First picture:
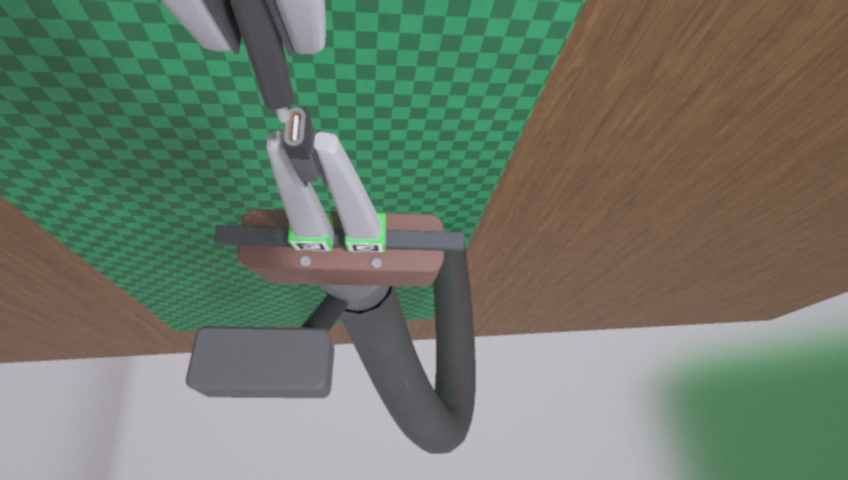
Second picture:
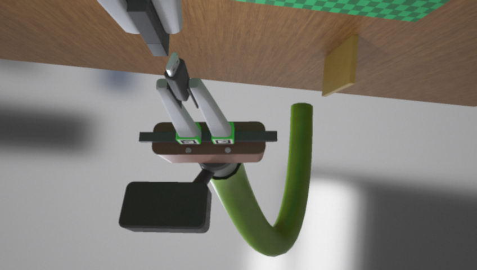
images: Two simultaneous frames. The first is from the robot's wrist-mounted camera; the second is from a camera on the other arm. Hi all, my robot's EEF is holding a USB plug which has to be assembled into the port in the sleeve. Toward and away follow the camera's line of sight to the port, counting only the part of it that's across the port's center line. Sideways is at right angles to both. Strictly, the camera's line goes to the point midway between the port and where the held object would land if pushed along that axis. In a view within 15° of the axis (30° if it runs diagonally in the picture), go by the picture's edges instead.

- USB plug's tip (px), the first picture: (280, 107)
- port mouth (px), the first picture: (294, 126)
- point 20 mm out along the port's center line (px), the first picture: (276, 81)
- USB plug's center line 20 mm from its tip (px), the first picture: (264, 48)
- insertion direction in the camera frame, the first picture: [-0.06, 0.25, 0.97]
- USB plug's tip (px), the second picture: (171, 61)
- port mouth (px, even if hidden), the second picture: (161, 42)
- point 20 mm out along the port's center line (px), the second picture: (174, 68)
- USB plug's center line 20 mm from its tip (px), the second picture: (178, 79)
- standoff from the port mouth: 11 mm
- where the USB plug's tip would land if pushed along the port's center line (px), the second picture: (163, 45)
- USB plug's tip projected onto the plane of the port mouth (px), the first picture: (291, 130)
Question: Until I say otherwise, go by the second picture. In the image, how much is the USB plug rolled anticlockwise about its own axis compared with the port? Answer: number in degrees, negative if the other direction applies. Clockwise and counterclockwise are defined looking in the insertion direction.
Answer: 20
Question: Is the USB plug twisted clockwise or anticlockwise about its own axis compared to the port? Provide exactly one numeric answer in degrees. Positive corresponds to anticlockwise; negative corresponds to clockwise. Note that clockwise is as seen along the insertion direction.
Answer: 20
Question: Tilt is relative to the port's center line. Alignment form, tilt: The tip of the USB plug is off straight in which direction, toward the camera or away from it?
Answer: The tip is off straight by 5° toward the camera.
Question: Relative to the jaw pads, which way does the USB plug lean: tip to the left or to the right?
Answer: right
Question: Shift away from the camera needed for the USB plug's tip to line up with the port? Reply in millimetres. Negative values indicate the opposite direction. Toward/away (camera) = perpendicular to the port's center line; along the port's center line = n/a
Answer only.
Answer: 2
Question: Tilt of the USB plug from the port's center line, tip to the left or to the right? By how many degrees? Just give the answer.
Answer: right, 2°
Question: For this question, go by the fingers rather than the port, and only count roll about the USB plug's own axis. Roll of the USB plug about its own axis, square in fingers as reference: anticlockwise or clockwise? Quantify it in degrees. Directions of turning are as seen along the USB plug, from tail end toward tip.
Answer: anticlockwise, 21°
